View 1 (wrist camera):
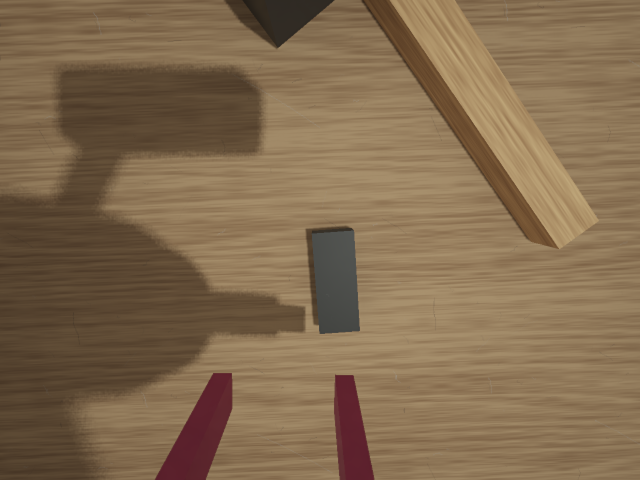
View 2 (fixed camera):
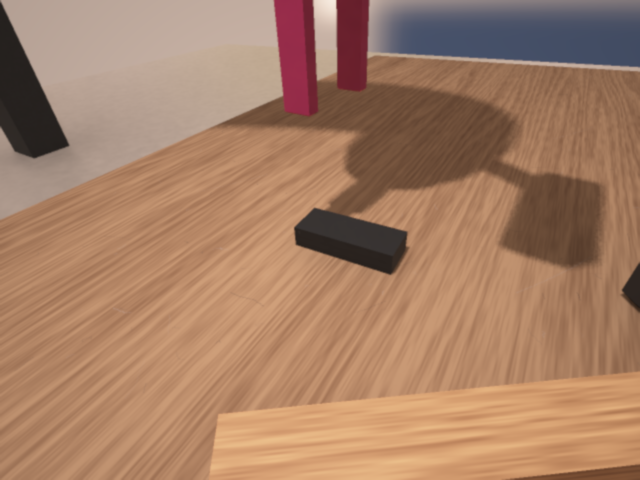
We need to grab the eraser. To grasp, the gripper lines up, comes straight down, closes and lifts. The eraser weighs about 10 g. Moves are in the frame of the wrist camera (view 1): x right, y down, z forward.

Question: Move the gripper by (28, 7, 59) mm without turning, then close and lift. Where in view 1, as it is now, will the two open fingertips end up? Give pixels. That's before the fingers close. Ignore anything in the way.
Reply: (313, 355) and (382, 356)

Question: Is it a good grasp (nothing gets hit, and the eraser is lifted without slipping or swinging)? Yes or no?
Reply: No

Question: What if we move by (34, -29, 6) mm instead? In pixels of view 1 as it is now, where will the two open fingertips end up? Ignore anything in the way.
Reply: (327, 307) and (423, 309)

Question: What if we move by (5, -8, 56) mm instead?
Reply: (268, 329) and (338, 330)
